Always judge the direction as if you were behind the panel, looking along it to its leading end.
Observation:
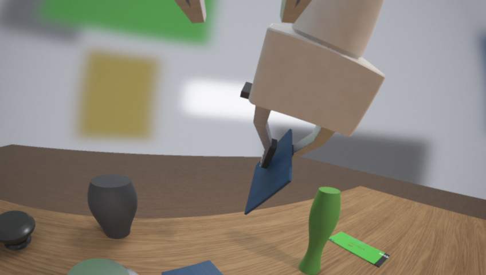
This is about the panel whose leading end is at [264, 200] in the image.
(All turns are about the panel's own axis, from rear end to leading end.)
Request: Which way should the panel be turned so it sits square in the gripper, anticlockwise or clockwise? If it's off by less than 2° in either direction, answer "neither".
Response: clockwise
